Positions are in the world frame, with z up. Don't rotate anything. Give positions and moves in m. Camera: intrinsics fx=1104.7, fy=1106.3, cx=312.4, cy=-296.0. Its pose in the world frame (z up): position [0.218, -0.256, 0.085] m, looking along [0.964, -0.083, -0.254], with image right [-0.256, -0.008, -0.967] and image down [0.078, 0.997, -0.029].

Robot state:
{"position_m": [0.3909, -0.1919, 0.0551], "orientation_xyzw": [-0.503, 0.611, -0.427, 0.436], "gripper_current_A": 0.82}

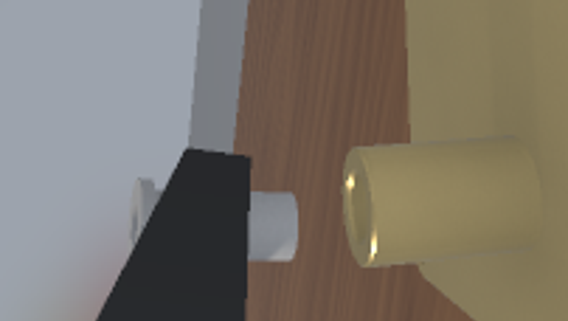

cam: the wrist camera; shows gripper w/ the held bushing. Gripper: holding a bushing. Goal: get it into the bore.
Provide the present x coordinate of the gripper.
0.3909 m
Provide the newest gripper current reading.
0.82 A
